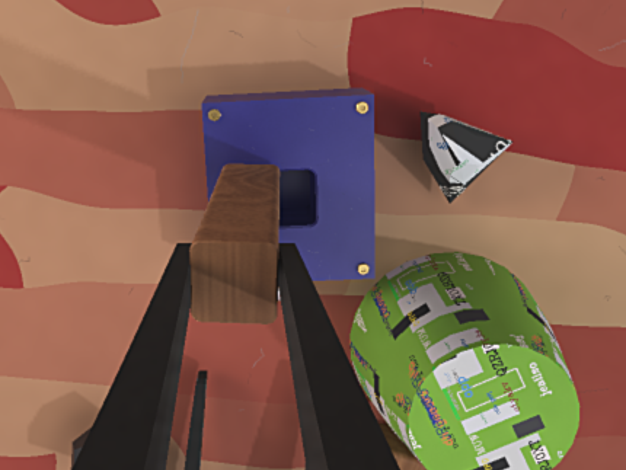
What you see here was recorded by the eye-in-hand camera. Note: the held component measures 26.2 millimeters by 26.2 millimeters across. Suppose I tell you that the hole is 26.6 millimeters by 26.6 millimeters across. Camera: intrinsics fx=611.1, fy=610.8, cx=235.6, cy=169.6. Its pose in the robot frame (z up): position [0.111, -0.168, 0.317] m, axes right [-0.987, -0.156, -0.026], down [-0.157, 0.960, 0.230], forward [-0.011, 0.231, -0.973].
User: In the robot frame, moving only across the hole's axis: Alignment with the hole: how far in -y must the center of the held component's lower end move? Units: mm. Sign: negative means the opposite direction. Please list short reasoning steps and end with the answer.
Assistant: Move right ≈ 16.1 mm, along [-0.97, -0.26, 0.00]
Move away from the camera ≈ 6.0 mm, along [-0.26, 0.97, 0.00]
y: 16.1 × -0.26 + 6.0 × 0.97 = 1.6 mm
Final answer: -1.6
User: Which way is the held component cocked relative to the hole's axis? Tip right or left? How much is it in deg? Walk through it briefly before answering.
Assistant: Tip at (250, 191)
50 mm back along its center line: (244, 227)
If it were straight, that would be at (250, 226)
The difference has a component of 6.5 px left
At about 2.65 px/mm, that's 6.5 / 2.65 = 2.5 mm
Its rear end leans asin(2.5 / 50) = 3° that way, so its tip points right
Final answer: Right, 3°
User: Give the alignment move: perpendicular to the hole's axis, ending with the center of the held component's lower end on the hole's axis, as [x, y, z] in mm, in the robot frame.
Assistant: [-17.1, 1.6, 0.0]
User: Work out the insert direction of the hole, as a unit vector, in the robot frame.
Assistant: [0.00, 0.00, -1.00]
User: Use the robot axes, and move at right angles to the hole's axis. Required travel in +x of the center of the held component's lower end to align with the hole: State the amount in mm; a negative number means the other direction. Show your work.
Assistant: Move right ≈ 16.1 mm, along [-0.97, -0.26, 0.00]
Move away from the camera ≈ 6.0 mm, along [-0.26, 0.97, 0.00]
x: 16.1 × -0.97 + 6.0 × -0.26 = -17.2 mm
Final answer: -17.2
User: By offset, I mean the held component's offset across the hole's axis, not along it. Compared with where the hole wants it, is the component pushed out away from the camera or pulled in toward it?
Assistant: Pulled in
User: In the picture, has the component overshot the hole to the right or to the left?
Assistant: It has overshot to the left.
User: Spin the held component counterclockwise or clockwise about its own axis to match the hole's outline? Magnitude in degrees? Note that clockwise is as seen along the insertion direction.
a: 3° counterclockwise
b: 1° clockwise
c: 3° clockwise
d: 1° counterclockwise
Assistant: a
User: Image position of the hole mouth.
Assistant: (286, 199)
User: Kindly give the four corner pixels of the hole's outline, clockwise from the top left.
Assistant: (256, 172), (315, 169), (316, 225), (259, 227)
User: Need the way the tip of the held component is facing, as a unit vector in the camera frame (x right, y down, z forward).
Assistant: [0.07, -0.24, 0.97]
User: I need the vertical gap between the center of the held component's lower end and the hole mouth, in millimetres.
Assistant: 2.8 mm
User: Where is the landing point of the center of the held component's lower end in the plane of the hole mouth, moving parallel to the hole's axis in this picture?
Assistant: (250, 190)
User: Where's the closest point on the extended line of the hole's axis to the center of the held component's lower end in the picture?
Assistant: (287, 200)
